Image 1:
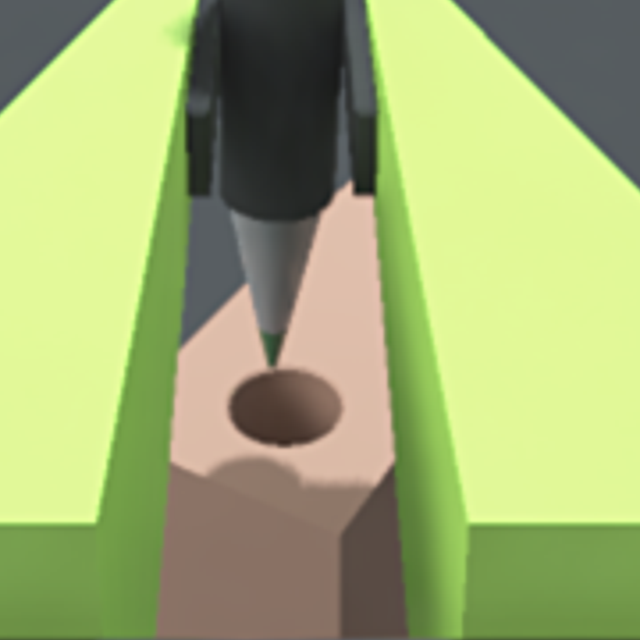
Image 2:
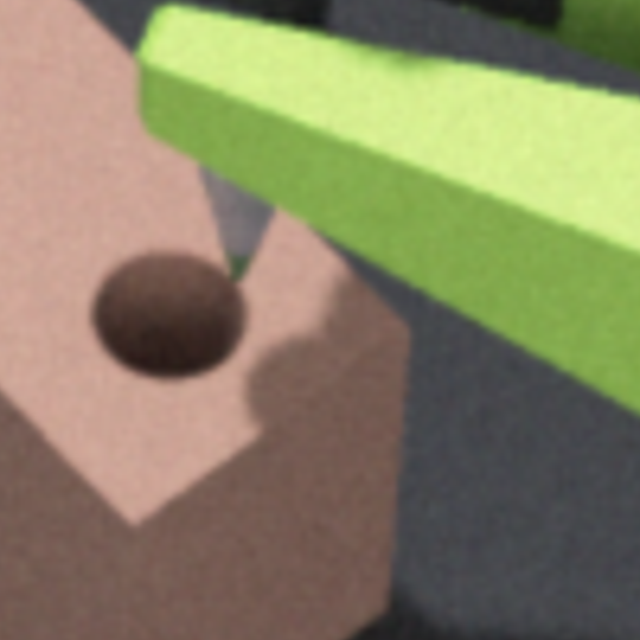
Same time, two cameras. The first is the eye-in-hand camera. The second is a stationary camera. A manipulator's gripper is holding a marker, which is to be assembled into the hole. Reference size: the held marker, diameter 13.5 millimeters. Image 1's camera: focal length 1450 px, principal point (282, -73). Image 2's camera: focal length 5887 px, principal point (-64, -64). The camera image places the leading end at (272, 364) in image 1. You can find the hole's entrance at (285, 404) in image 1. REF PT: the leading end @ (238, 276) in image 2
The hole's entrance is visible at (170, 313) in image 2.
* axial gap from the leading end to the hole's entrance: 12.1 mm
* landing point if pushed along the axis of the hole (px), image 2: (235, 346)
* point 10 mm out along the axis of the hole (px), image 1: (284, 341)
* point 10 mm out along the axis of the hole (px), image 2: (171, 254)
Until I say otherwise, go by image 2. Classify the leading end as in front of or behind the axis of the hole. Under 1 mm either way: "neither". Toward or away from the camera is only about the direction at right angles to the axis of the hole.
in front
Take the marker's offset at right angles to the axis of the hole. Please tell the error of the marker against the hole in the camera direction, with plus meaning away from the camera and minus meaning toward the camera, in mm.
-3.6 mm
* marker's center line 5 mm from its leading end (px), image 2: (240, 245)
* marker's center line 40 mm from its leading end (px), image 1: (280, 72)
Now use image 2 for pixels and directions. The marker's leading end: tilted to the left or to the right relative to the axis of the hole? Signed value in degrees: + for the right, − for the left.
-1
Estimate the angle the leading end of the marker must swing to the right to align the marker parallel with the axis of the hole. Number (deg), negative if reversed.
1
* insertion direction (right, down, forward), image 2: [0.02, 0.60, 0.80]
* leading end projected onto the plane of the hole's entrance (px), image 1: (273, 443)
